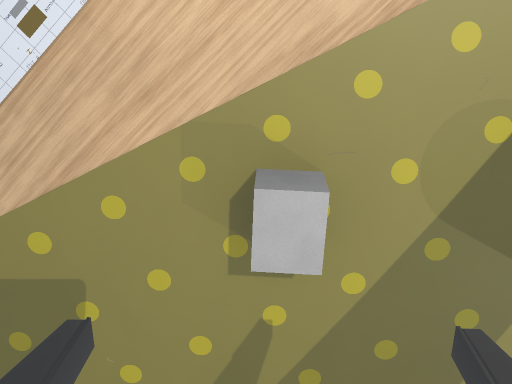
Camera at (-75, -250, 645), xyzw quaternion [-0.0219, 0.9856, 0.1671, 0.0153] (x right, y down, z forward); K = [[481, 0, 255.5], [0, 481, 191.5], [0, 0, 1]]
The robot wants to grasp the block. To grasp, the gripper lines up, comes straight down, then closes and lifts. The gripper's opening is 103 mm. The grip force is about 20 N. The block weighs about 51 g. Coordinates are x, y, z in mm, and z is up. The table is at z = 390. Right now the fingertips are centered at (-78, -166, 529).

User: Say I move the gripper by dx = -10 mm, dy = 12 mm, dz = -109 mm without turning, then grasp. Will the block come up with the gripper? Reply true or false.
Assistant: true

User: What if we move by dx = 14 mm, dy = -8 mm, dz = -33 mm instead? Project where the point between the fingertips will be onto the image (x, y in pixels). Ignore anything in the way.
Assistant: (232, 254)

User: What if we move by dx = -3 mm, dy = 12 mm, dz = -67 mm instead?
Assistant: (277, 262)

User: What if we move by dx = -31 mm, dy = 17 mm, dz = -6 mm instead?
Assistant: (369, 375)
